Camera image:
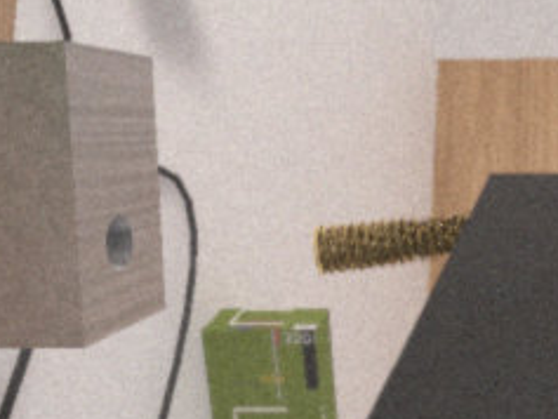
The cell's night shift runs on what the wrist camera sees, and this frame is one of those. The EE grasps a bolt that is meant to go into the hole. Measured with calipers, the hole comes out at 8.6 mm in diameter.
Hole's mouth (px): (119, 243)
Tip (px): (317, 251)
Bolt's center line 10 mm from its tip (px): (382, 243)
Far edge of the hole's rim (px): (132, 243)
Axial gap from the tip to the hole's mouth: 3.17 cm
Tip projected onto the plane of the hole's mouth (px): (112, 251)
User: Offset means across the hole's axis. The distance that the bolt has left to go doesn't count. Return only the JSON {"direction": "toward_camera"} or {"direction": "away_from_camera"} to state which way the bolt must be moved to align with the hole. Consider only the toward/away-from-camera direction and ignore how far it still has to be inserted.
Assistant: {"direction": "away_from_camera"}
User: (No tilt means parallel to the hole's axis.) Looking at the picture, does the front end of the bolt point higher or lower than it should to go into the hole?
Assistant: lower
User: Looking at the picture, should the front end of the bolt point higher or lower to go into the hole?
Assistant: higher
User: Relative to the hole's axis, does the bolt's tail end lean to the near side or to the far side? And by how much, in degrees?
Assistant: 4° to the far side
